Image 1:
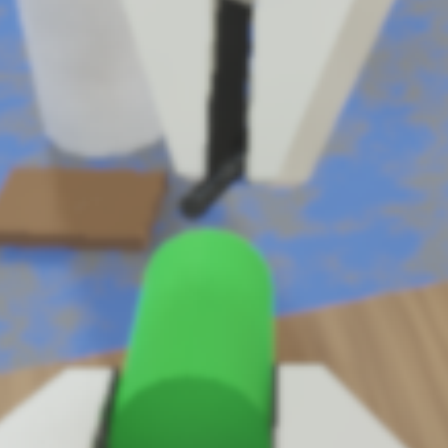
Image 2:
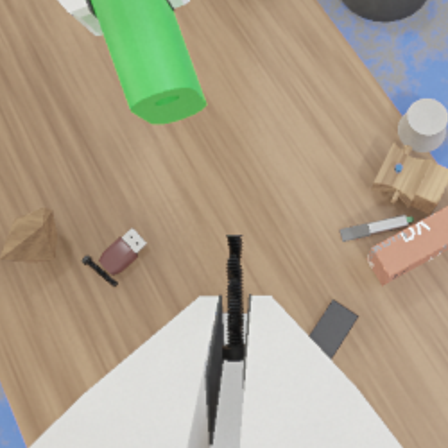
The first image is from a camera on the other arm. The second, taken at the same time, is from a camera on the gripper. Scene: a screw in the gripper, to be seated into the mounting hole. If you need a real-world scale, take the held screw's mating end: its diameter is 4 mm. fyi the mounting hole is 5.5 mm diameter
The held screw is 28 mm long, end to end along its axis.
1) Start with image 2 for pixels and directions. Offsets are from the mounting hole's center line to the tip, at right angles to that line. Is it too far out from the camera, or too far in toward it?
Too far out from the camera, 2 mm.
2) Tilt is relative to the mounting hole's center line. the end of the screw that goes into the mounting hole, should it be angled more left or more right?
left
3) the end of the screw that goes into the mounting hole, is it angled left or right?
right
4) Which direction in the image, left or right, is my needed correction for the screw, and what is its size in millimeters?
Left, 4 mm
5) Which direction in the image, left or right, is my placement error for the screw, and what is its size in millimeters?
Right, 4 mm
